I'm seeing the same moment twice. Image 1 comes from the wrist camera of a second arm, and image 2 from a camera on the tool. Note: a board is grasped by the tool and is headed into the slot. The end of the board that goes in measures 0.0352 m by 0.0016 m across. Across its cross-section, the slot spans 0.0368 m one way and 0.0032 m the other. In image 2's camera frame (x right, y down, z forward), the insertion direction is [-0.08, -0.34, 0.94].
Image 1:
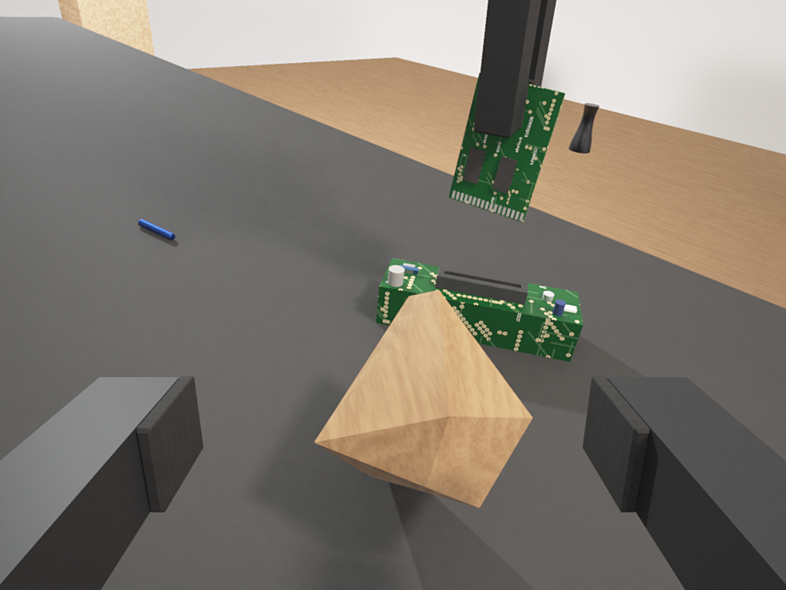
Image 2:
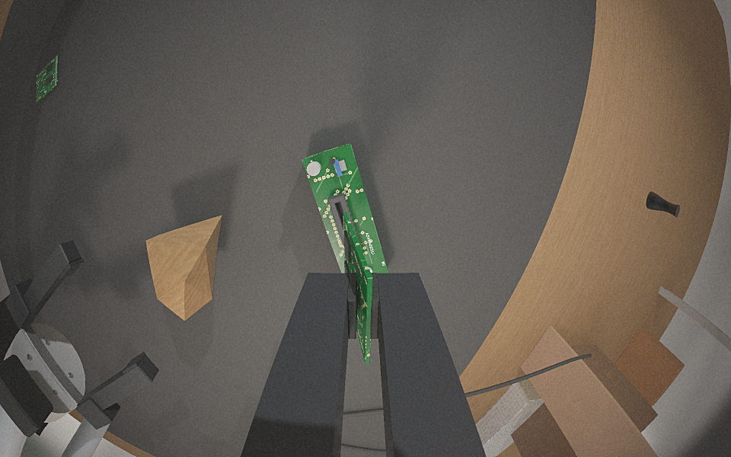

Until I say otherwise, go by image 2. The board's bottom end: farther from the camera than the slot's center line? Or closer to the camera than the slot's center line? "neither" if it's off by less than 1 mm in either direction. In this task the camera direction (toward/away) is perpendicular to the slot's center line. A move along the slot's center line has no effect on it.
Closer
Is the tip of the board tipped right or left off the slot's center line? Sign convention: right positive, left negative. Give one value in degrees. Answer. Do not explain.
-6
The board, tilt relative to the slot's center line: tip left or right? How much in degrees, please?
6° left
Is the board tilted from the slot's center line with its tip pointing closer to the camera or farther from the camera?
Closer
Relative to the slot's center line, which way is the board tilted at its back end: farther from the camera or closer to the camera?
Farther
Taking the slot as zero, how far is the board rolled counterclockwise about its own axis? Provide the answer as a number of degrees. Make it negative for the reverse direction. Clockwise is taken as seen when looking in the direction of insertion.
-16
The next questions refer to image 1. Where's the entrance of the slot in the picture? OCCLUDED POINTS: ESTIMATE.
(482, 278)
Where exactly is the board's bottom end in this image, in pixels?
(485, 209)
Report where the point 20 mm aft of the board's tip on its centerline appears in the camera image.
(497, 164)
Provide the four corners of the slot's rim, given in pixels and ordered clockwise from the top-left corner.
(444, 270), (521, 284), (521, 287), (444, 273)
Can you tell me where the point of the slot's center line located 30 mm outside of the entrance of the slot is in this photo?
(494, 221)
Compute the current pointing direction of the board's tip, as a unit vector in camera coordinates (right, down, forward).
[-0.18, 0.86, 0.47]
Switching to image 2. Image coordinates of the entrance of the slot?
(347, 231)
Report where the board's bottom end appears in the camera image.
(345, 248)
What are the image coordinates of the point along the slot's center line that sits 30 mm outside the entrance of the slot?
(348, 253)
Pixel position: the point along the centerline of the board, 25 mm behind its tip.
(353, 277)
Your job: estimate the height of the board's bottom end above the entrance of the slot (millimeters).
34.6
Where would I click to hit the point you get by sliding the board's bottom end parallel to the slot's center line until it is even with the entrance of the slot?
(344, 223)
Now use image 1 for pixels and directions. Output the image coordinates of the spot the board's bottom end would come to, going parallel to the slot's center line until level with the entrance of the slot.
(471, 276)
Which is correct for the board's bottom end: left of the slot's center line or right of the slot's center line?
Left
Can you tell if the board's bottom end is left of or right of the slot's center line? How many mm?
5.1 mm left
